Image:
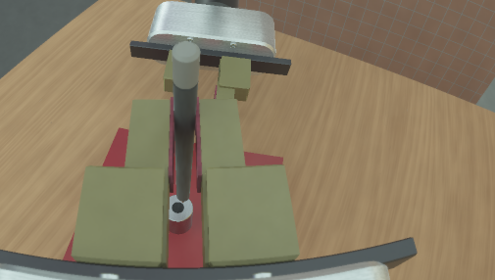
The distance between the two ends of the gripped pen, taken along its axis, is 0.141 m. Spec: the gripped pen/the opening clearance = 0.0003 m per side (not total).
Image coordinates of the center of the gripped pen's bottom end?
(182, 202)

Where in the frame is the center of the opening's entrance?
(177, 207)

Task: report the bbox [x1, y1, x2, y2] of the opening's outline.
[171, 202, 184, 213]

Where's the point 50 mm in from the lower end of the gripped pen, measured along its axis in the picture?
(183, 174)

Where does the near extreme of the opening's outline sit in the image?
(178, 213)

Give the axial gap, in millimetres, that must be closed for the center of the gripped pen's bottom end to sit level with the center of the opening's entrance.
10 mm

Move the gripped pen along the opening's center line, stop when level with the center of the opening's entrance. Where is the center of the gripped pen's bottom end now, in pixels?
(183, 208)

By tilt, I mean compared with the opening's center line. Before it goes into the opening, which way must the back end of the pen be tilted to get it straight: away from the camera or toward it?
The back end must be tilted 7° away from the camera.

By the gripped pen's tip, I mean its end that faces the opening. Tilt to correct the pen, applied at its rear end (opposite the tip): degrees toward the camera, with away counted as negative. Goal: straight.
-7°

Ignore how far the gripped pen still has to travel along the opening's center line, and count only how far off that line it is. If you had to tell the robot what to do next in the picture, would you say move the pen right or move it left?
I'd say move it left.

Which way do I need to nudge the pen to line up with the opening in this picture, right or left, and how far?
Left, 3 mm

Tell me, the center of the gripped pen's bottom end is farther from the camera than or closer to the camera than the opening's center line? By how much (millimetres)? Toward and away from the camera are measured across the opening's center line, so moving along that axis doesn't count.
Closer, 1 mm

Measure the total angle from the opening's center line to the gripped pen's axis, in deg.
7°
